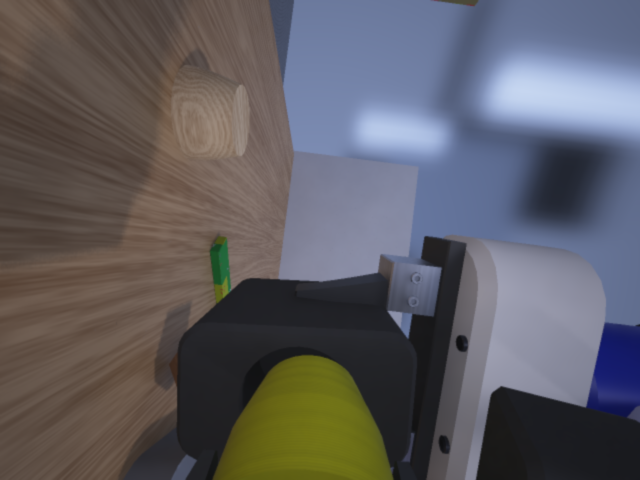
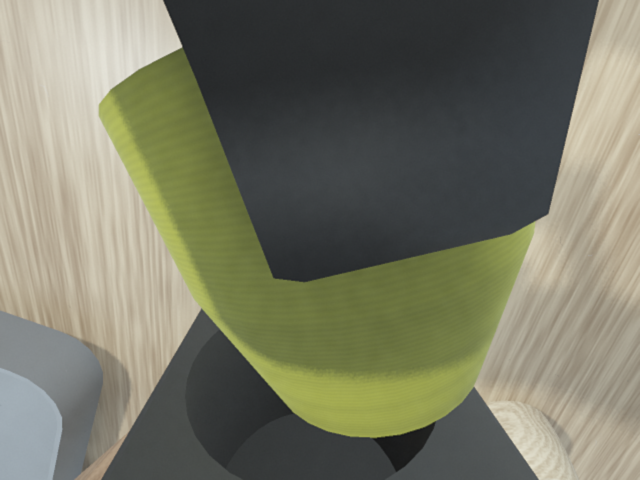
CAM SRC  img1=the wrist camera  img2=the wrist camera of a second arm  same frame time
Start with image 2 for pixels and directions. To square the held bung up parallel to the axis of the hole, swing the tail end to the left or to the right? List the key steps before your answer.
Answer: Leading end at (368, 340)
10 mm back along its center line: (353, 267)
If it were straight, that would be at (375, 264)
The difference has a component of 22.5 px to the left
At about 9.2 px/mm, that's 22.5 / 9.2 = 2.4 mm
Its tail end leans asin(2.4 / 10) = 14° that way, so its leading end points to the right
Answer: Right
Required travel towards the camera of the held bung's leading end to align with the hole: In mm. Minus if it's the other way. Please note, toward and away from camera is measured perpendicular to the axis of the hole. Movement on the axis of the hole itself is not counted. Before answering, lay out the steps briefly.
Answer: Image 2: leading end at (368, 340), hole at (313, 360)
Image 1: leading end at (309, 393), hole at (297, 403)
Let g be the gap along the axis, d the offset away from image 2's camera, and s the offset to the right in image 2
s ≈ 6.9 mm
In image 2 it looks 2.3 mm out along the axis: 0.75 g + 0.66 d - 0.07 s = 2.3
In image 1 it looks 2.8 mm across the axis (right is positive): -0.99 d + 0.12 s = 2.8
Solving: g = 5.5 mm, d = -2.0 mm
Answer: -2.0
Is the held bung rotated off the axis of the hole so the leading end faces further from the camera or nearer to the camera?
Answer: Further
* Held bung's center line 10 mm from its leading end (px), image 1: (307, 431)
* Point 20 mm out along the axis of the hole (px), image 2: (316, 218)
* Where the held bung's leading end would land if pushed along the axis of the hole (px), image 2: (365, 376)
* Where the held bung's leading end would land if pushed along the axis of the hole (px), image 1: (309, 381)
